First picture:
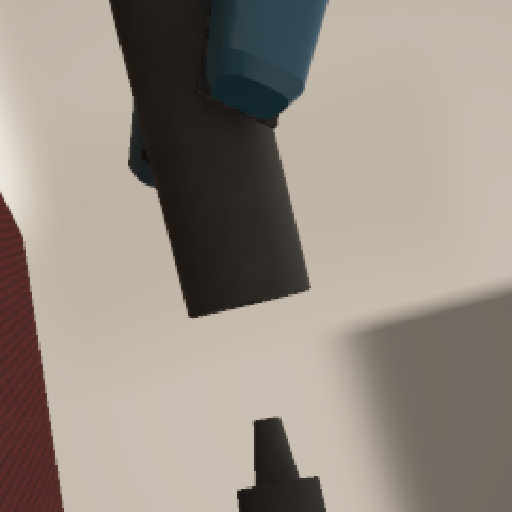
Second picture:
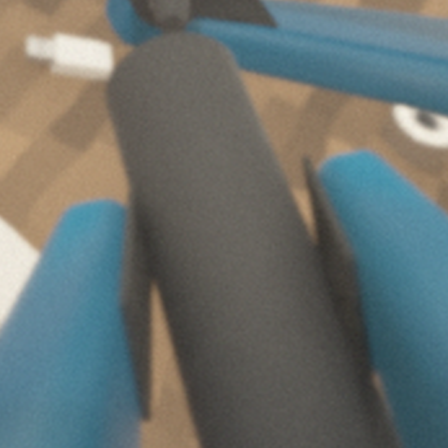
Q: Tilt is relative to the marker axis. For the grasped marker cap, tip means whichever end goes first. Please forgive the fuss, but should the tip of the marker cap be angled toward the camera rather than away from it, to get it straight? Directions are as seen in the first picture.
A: Yes

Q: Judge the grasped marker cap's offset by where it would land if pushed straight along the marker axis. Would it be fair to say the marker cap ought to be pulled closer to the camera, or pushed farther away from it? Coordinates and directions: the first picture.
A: pulled

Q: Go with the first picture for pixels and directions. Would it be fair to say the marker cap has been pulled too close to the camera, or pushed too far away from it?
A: pushed

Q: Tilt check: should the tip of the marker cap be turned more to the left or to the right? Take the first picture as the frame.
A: left

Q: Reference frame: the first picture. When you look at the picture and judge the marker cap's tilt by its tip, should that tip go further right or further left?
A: The tip should go further left.

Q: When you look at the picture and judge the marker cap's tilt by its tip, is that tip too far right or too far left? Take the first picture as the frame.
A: The tip is too far right.
